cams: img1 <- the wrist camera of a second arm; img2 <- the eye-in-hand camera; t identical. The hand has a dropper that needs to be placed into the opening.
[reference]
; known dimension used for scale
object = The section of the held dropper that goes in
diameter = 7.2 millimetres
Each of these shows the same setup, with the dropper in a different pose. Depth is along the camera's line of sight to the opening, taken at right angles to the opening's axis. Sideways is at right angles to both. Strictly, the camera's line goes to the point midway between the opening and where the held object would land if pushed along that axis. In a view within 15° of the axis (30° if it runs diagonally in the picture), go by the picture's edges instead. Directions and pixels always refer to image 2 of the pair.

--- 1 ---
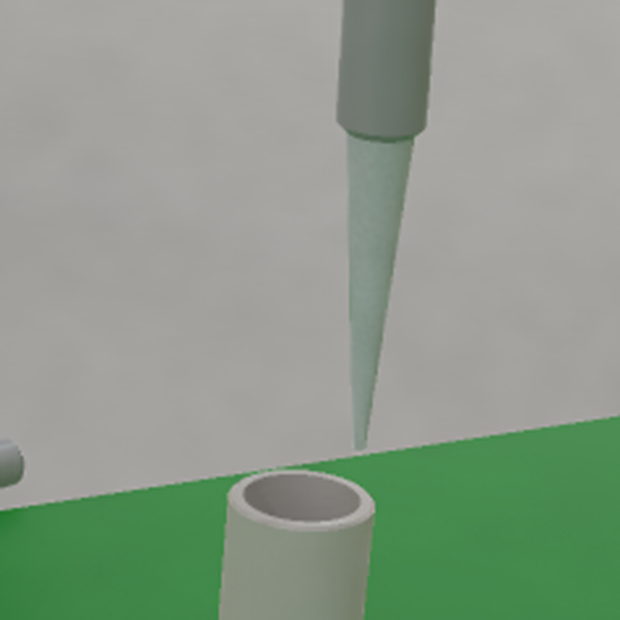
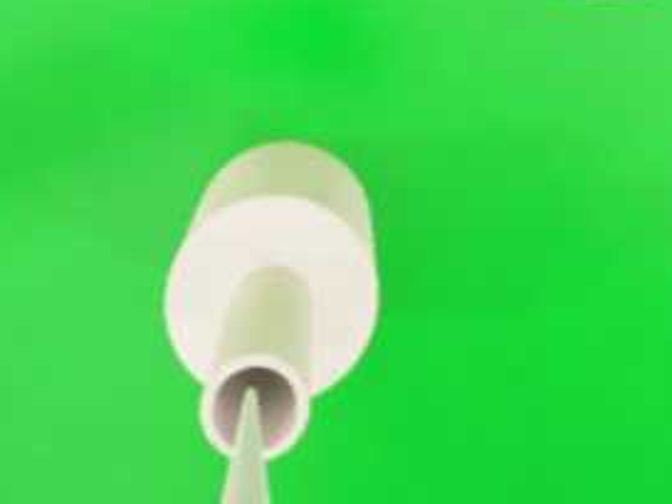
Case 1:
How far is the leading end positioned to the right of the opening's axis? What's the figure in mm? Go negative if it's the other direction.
-1.0

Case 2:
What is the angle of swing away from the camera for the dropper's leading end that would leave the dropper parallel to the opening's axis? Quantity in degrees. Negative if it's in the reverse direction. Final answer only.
0.7
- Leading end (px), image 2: (250, 393)

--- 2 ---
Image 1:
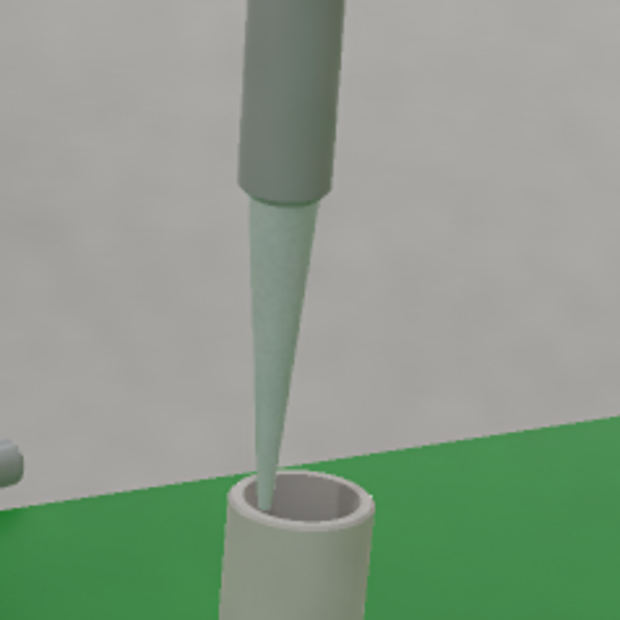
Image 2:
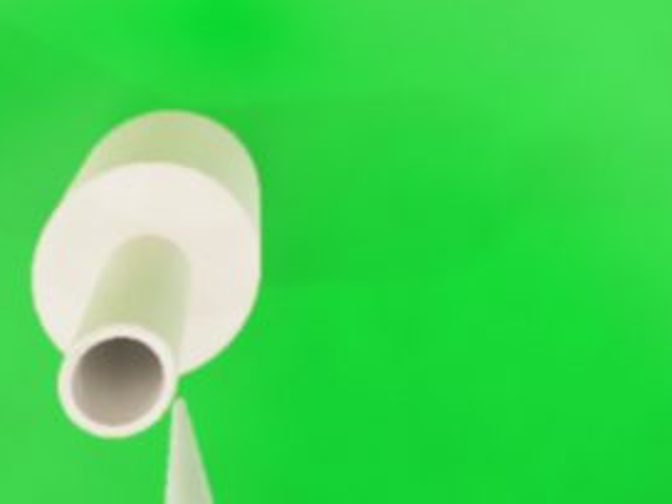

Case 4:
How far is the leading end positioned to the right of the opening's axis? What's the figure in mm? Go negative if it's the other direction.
9.0
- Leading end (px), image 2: (179, 403)

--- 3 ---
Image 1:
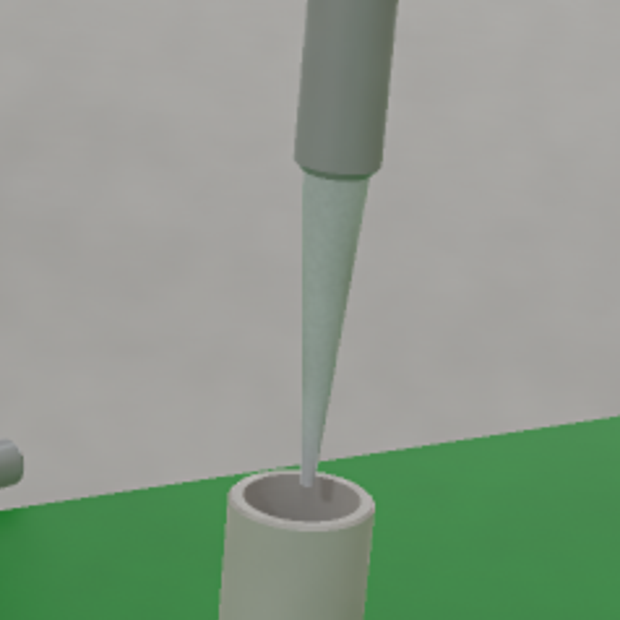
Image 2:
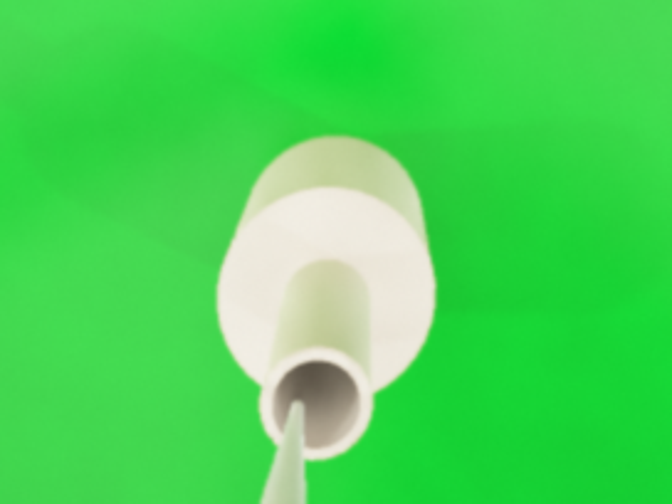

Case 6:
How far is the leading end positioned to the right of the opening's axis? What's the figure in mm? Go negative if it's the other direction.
-2.7

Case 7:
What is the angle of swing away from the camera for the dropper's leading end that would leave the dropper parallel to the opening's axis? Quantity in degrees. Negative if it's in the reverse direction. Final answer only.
0.0
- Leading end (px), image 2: (297, 405)

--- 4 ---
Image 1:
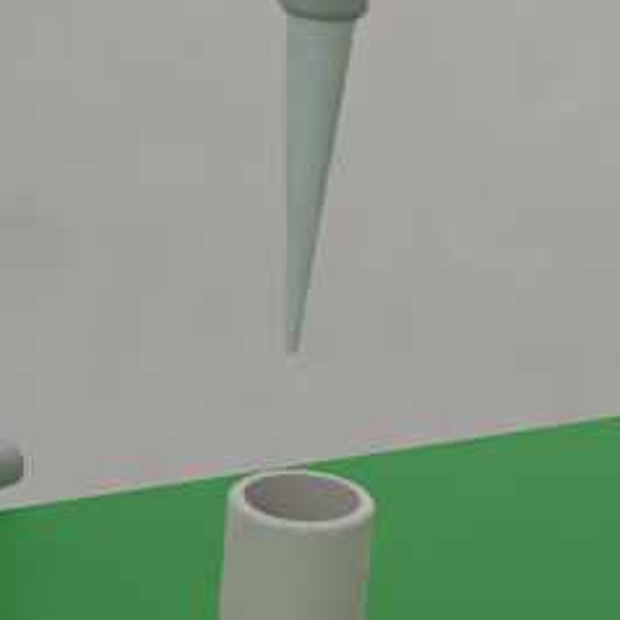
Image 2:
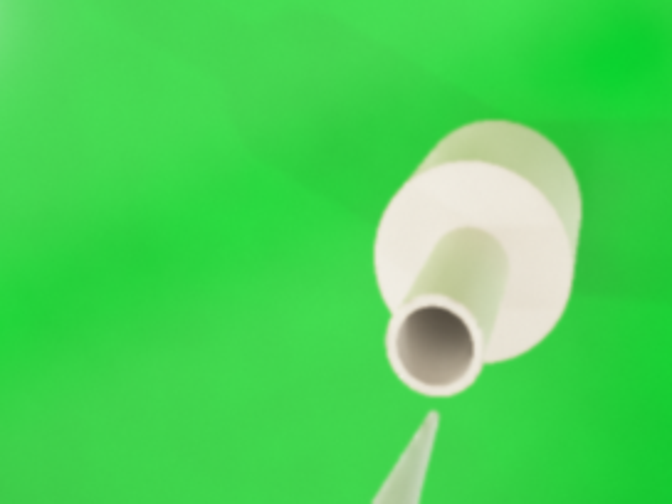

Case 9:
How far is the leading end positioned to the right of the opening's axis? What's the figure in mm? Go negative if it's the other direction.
3.8
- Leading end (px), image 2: (433, 416)

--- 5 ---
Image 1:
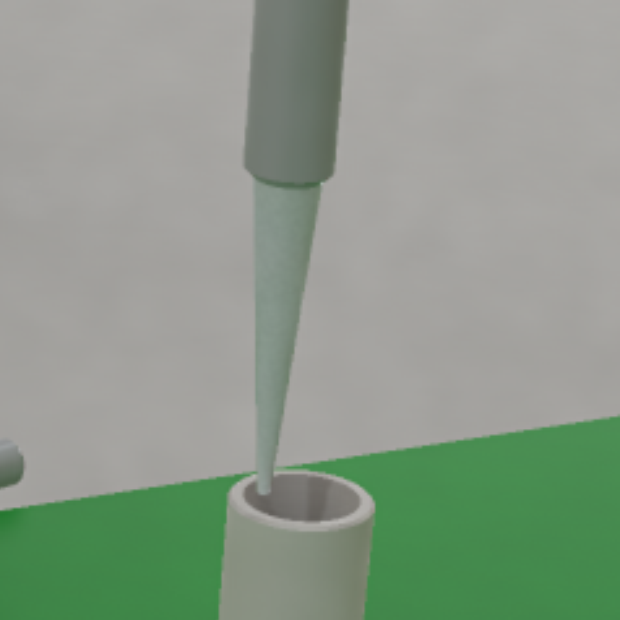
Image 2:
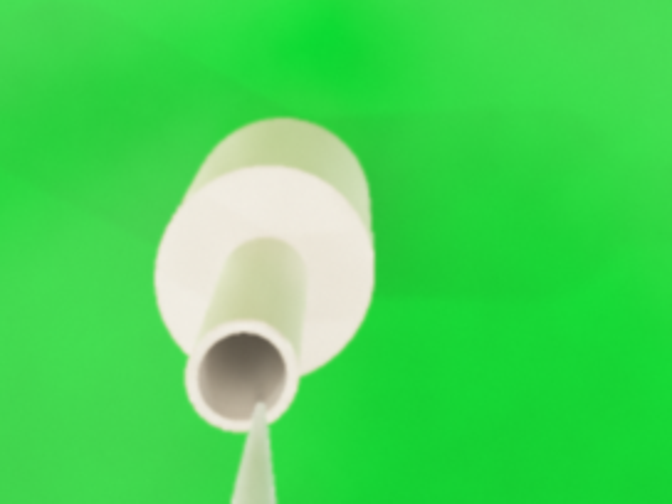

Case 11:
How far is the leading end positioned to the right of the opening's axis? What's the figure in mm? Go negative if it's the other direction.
3.4
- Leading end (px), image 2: (260, 407)
